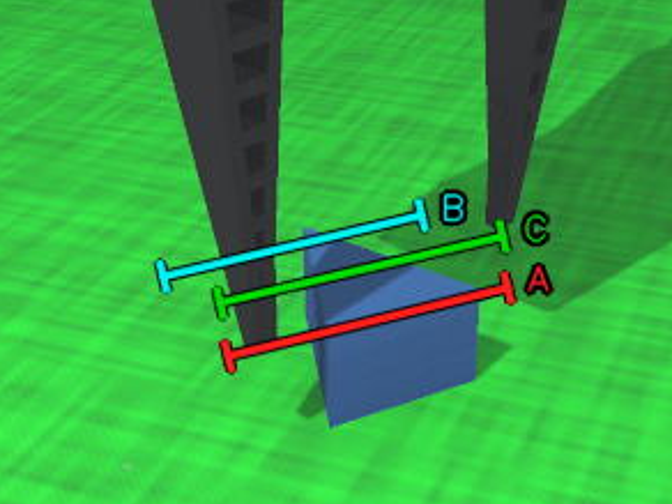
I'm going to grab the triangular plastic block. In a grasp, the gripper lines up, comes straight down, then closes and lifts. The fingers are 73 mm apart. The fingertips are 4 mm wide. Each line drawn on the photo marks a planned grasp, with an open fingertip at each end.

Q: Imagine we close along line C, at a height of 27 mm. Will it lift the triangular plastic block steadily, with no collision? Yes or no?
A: No
